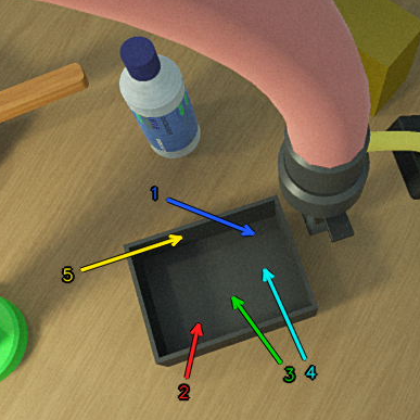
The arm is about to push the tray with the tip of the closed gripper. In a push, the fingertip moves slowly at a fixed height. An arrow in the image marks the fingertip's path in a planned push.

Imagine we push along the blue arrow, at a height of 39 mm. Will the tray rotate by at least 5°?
Yes.
